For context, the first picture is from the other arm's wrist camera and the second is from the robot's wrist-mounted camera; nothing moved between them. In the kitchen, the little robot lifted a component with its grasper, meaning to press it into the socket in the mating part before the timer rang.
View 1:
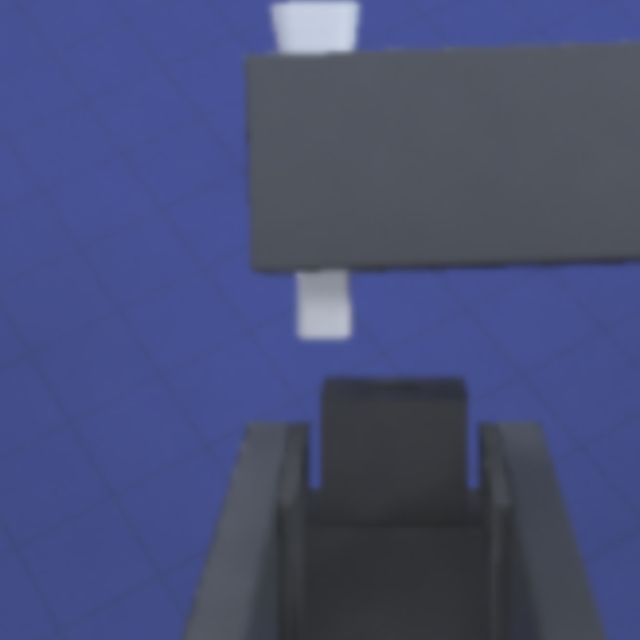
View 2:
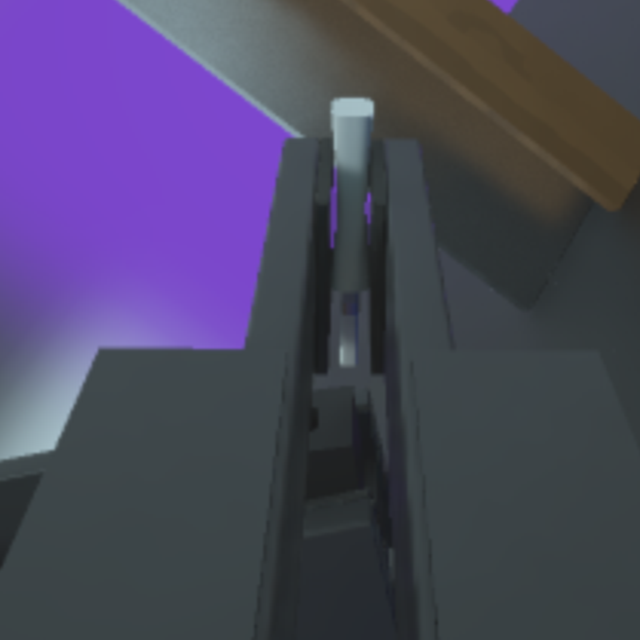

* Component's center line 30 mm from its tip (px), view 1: (315, 30)

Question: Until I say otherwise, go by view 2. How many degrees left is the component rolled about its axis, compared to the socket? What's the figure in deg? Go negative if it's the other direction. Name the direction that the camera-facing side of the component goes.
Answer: 0.1

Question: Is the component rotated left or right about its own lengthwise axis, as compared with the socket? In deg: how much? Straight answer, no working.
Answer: Left, 0.1 degrees
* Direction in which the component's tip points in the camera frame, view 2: [-0.02, 0.98, 0.19]
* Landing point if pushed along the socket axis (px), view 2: (353, 385)

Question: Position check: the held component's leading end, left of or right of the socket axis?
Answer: Right
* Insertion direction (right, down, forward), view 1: [0.00, 0.99, 0.11]
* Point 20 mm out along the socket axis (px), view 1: (394, 175)

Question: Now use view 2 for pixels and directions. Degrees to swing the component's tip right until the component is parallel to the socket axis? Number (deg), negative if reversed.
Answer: 8.3

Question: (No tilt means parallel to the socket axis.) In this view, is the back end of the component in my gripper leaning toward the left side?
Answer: No

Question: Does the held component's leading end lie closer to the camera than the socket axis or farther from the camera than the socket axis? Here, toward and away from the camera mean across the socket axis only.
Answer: Farther

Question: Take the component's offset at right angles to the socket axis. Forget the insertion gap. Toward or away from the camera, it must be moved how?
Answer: Toward the camera
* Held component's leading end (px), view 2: (349, 357)
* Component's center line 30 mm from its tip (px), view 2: (352, 126)
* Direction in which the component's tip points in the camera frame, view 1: [0.03, 1.00, -0.04]
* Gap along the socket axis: 3.9 mm
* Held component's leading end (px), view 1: (325, 337)
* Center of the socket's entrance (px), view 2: (308, 419)
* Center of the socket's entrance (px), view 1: (394, 387)
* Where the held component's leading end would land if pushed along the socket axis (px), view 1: (325, 376)
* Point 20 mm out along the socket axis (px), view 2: (284, 267)

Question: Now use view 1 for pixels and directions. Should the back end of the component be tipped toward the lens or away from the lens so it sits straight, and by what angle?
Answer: Toward the lens, 8.2°
